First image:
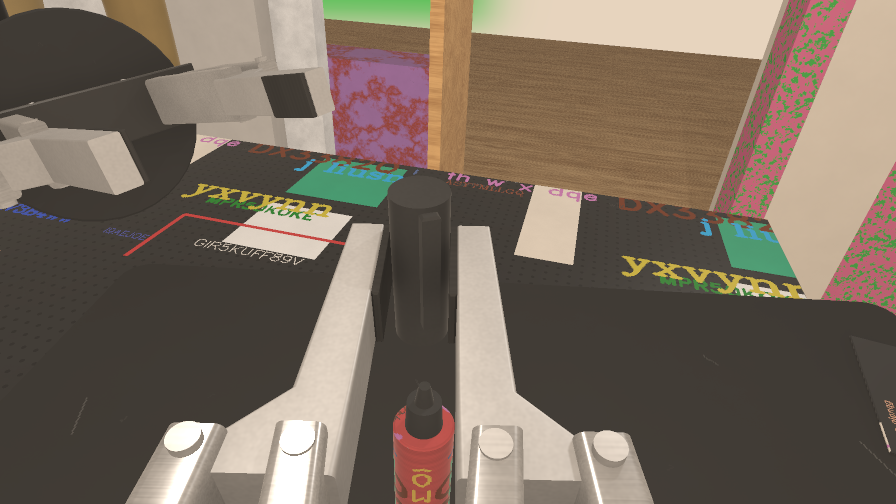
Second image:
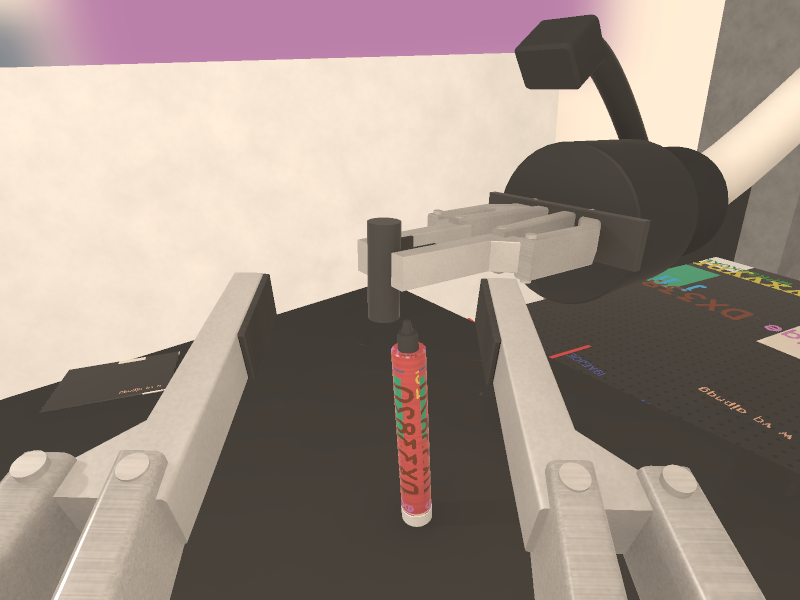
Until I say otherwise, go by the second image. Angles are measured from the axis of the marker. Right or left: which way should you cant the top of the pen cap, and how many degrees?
Left, 4 degrees
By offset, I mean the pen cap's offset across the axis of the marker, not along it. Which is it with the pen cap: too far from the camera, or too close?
Too close to the camera, 8.5 mm.
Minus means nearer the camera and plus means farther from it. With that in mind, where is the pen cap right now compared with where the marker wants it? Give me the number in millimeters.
-8.5 mm
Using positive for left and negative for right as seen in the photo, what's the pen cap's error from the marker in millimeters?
+9.6 mm
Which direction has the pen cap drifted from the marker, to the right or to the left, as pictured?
It has drifted to the left.
